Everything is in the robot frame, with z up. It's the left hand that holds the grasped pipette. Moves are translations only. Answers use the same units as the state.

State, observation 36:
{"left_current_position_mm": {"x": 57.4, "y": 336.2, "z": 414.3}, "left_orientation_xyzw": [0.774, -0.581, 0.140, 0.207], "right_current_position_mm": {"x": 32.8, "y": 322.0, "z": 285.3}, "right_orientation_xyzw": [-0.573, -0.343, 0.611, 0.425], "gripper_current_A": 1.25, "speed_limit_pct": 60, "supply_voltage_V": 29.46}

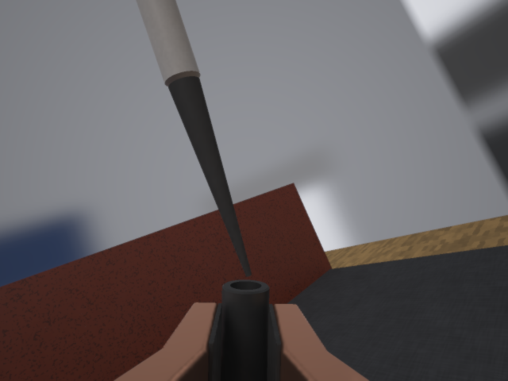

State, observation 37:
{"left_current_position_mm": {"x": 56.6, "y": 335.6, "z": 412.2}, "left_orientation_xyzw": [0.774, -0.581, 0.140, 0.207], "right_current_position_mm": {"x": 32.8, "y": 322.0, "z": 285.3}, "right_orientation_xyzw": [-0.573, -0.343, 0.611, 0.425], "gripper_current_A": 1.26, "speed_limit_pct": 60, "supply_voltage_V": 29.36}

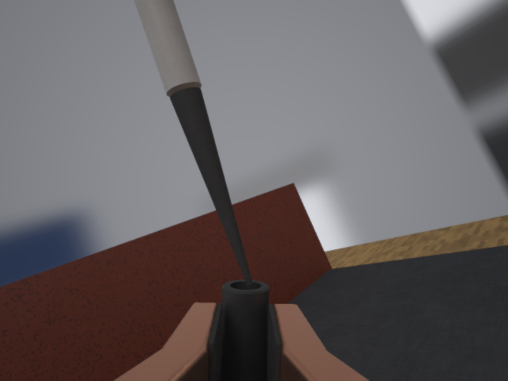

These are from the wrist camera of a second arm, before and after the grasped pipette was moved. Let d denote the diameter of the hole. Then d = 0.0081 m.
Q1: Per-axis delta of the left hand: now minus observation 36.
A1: {"x": -0.8, "y": -0.6, "z": -2.1}
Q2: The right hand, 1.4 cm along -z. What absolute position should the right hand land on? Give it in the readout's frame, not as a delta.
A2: {"x": 32.8, "y": 322.0, "z": 271.3}
